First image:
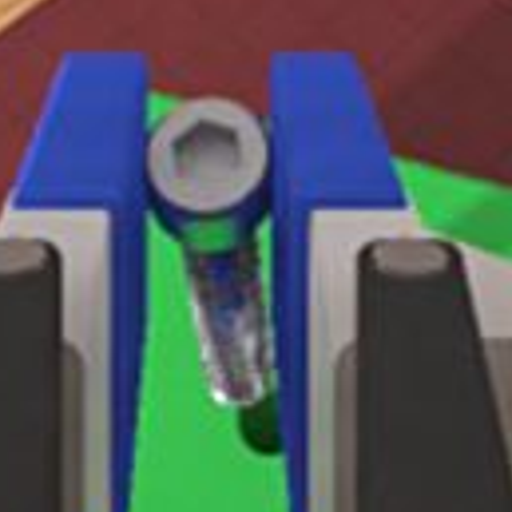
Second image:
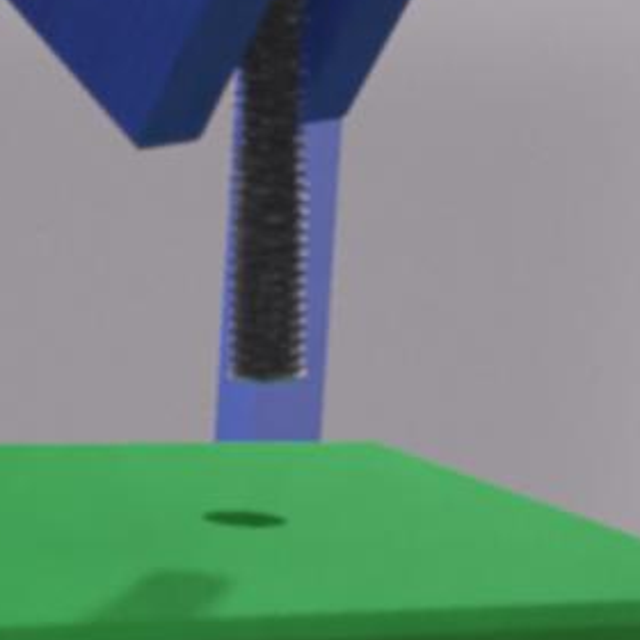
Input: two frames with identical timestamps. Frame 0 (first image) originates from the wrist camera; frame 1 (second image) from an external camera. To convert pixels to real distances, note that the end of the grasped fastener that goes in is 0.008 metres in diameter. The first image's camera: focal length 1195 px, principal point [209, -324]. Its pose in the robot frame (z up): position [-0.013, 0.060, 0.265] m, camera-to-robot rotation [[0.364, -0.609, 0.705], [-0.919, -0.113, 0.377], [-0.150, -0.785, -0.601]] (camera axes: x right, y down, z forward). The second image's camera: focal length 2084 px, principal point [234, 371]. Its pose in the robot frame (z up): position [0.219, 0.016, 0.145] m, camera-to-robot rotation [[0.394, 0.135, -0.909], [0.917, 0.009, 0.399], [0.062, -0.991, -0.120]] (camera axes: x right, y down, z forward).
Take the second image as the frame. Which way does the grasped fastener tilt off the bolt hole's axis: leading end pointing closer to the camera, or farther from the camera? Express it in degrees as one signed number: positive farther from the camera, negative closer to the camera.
3
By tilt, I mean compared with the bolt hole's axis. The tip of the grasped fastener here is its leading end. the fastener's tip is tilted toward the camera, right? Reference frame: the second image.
no
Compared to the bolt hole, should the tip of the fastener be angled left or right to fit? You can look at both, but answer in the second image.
Left.
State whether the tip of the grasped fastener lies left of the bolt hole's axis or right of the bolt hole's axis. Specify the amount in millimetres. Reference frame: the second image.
right, 1.2 mm
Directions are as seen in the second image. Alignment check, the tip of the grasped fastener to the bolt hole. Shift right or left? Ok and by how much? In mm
left, 1.2 mm
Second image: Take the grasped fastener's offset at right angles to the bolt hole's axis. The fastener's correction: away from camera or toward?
Toward the camera.
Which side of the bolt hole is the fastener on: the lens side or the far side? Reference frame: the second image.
the far side
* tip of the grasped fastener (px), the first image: [239, 370]
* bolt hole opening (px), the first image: [270, 418]
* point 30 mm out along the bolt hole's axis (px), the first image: [236, 302]
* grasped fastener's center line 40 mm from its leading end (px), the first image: [211, 185]
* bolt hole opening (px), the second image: [244, 518]
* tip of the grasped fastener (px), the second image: [266, 376]
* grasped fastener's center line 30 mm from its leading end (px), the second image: [270, 64]
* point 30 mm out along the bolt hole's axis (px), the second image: [264, 210]
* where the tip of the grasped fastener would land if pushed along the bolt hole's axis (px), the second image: [257, 516]
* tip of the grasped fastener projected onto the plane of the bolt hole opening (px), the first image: [254, 420]
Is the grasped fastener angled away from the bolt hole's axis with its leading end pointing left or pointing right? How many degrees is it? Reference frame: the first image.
left, 4 deg
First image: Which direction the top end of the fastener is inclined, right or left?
It is inclined to the right.
